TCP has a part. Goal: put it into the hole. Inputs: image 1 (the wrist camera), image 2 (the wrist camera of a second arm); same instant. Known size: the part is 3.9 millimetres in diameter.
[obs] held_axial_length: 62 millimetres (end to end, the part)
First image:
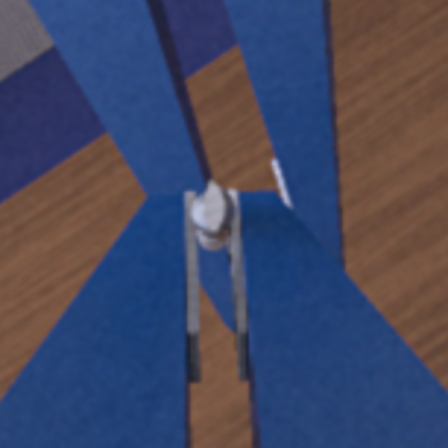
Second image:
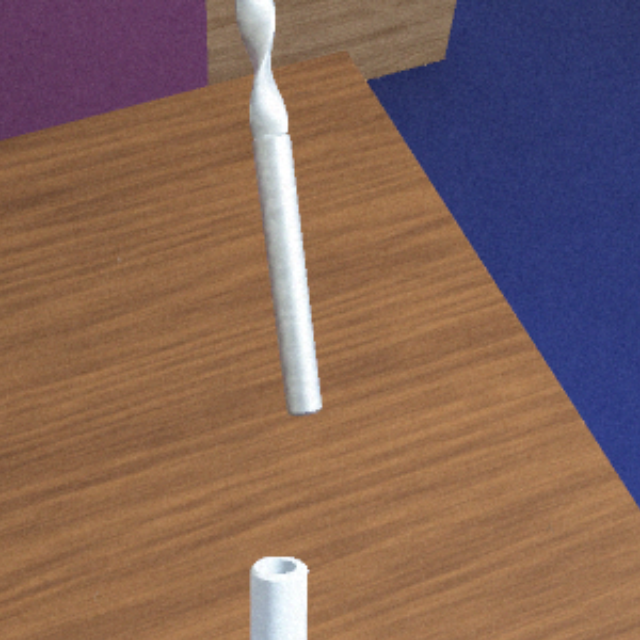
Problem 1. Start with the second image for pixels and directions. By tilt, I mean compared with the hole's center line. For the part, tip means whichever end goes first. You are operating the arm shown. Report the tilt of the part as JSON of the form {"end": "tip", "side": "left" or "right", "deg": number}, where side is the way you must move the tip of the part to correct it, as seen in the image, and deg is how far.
{"end": "tip", "side": "left", "deg": 8}
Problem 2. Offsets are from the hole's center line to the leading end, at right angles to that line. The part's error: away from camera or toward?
Toward the camera.
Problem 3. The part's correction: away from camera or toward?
Away from the camera.
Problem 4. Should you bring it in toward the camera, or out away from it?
Out away from it
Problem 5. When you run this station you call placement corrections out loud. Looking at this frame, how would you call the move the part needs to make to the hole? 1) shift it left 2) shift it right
1
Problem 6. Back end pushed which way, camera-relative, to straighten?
Toward the camera.
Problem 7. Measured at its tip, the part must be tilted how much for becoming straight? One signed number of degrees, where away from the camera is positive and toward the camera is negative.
+7°
